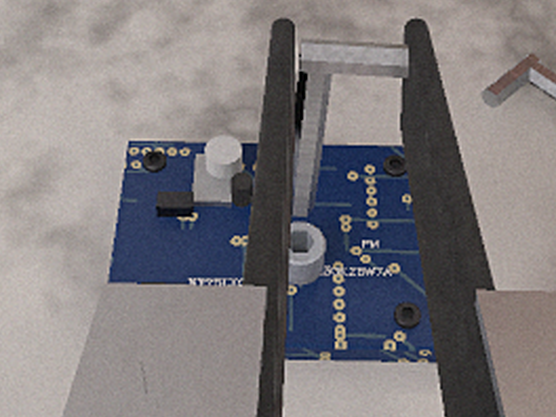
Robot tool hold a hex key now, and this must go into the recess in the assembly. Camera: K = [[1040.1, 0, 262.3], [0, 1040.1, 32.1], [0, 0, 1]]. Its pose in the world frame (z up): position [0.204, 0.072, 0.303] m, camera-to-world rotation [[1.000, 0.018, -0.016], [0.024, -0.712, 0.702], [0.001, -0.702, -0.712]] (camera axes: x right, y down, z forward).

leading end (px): (299, 206)
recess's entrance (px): (300, 241)
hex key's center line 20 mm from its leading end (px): (309, 124)
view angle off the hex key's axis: 35°
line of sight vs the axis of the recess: 33°
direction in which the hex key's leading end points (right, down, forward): [-0.04, 0.70, 0.71]
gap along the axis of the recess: 10.4 mm
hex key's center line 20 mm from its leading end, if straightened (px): (303, 124)
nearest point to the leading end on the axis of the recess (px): (302, 204)
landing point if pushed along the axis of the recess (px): (297, 244)
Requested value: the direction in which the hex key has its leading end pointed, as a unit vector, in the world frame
[-0.04, 0.00, -1.00]
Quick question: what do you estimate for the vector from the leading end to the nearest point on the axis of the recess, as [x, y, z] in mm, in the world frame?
[0.4, 0.5, 0.0]
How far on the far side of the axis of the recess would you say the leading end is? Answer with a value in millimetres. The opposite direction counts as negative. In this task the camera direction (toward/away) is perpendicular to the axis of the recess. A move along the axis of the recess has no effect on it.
-0.5
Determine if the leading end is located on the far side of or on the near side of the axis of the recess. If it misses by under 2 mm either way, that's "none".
none
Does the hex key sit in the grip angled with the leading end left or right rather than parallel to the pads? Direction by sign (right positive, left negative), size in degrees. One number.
-4
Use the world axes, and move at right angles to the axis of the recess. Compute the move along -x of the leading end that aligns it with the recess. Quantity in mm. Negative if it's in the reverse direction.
-0.4
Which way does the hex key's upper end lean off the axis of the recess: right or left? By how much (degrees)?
2° right
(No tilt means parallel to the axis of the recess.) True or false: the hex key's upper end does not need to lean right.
true
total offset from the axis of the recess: 0.6 mm
